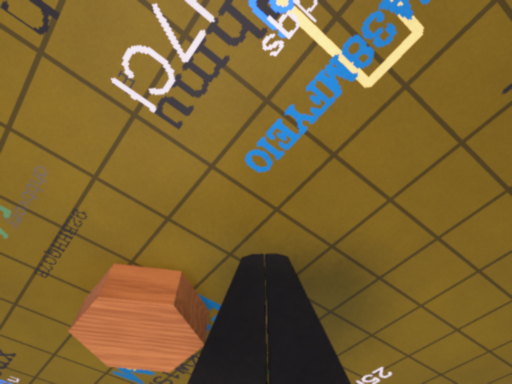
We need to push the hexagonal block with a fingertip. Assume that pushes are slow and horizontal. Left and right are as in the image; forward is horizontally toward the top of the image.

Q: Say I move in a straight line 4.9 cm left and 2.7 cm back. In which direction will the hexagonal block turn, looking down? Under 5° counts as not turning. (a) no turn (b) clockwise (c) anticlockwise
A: c

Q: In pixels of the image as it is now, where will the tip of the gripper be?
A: [134, 309]

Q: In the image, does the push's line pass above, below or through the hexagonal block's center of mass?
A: Above it

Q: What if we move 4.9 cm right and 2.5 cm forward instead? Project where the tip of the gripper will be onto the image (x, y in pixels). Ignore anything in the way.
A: [435, 195]

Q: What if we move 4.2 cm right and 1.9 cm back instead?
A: [379, 297]
